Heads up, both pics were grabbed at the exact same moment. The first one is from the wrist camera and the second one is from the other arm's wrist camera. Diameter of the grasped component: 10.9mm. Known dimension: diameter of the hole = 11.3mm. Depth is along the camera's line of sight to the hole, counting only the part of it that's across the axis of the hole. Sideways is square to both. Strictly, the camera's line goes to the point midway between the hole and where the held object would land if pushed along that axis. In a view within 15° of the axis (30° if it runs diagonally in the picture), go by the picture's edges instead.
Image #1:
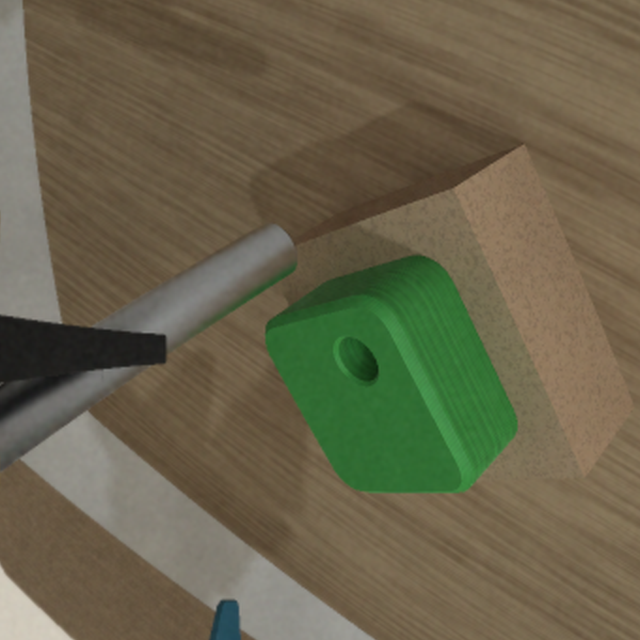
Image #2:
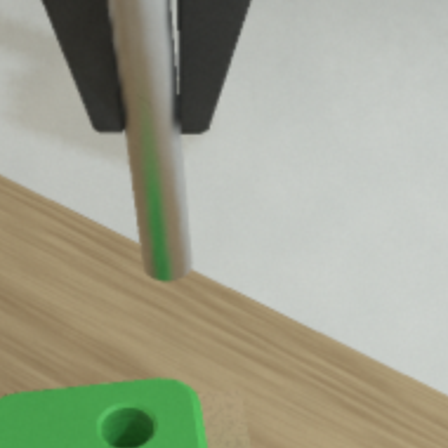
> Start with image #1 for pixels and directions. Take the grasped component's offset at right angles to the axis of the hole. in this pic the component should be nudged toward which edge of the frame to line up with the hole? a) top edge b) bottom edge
b
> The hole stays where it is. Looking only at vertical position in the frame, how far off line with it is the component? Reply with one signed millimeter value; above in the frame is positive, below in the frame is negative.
+28.1 mm
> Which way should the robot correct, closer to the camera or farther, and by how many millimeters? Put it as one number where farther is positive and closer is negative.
+19.5 mm
